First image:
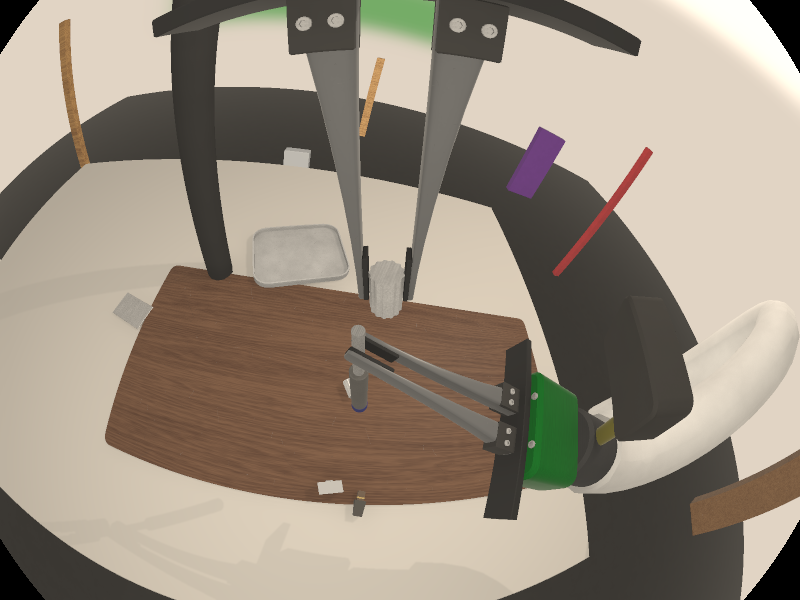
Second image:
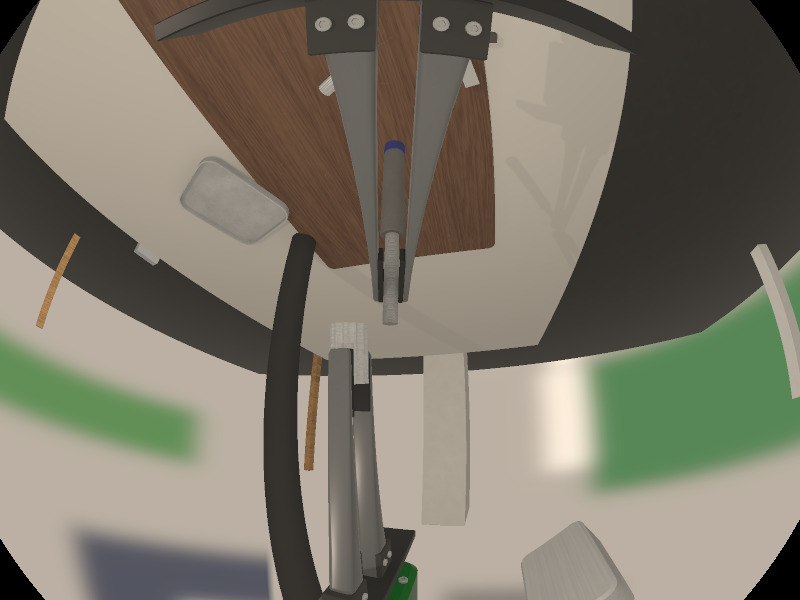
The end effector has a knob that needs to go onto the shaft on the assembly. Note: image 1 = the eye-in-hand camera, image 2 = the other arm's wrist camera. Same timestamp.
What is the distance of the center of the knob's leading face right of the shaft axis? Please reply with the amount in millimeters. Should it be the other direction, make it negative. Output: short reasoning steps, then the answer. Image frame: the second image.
Leading end at (349, 325), shaft at (390, 323)
Gap along the axis ≈ 2.8 mm
Pushed straight on, it lands at (349, 318)
Its miss has a component of 40.7 px left
Scale that way ≈ 2.34 px/mm
Offset = 40.7 / 2.34 = 17.4 mm
Answer: -17.4
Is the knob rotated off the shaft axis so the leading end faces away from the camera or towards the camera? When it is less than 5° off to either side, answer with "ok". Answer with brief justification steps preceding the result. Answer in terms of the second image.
If it were straight, the knob would be seen about 79° from end-on
It's seen about 81° from end-on
Its back end leans 81 - 79 = 2° away from the camera, so its leading end points towards the camera
Answer: ok
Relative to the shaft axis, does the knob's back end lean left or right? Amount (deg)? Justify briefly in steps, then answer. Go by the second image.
Leading end at (349, 325)
10 mm back along its center line: (349, 349)
If it were straight, that would be at (347, 349)
The difference has a component of 1.1 px right
At about 2.45 px/mm, that's 1.1 / 2.45 = 0.4 mm
Its back end leans asin(0.4 / 10) = 2° that way, so its leading end points left
Answer: right, 2°
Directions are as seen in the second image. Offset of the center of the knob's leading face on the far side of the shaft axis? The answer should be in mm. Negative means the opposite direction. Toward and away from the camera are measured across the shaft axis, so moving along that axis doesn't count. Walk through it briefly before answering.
The second image: leading end at (349, 325), shaft at (390, 323)
The first image: leading end at (385, 305), shaft at (358, 330)
Let g be the gap along the axis, d the offset away from the second image's camera, and s the offset to the right in the second image
s ≈ -17.4 mm
In the second image it looks 1.1 mm out along the axis: 0.98 g + 0.21 d + 0.01 s = 1.1
In the first image it looks 13.7 mm across the axis (right is positive): -0.91 d - 0.42 s = 13.7
Solving: g = 2.8 mm, d = -7.0 mm
Answer: -7.0
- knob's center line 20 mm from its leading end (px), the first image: (386, 278)
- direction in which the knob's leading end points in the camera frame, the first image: [-0.04, 0.63, 0.77]
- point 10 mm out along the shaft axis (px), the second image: (389, 346)
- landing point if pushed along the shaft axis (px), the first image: (385, 309)
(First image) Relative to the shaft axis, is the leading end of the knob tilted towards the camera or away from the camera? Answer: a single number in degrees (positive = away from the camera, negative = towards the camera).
+2
